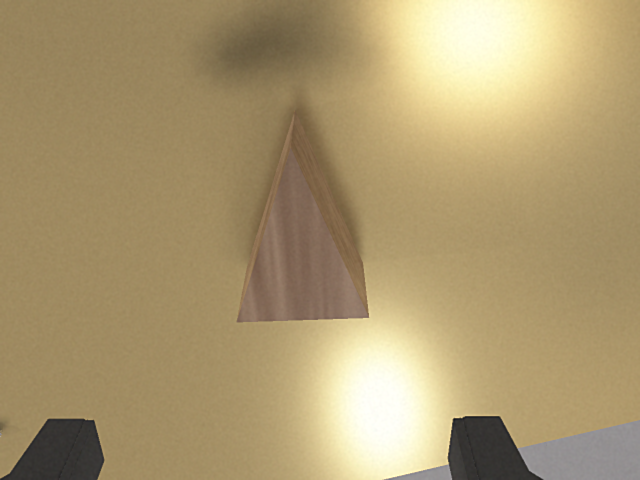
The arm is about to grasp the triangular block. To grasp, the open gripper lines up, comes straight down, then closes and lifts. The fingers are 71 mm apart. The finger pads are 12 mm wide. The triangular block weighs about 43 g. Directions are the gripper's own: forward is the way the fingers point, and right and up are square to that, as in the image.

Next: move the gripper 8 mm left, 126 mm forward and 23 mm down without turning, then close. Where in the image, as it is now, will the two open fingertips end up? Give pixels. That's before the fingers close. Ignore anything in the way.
(187, 235) and (367, 234)

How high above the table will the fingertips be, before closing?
17 mm

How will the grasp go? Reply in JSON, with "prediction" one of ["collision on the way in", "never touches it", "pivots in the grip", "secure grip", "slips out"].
{"prediction": "secure grip"}

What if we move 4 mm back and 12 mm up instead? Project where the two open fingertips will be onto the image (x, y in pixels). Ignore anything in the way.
(82, 412) and (459, 410)

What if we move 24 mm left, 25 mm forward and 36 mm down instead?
(64, 463) and (330, 461)
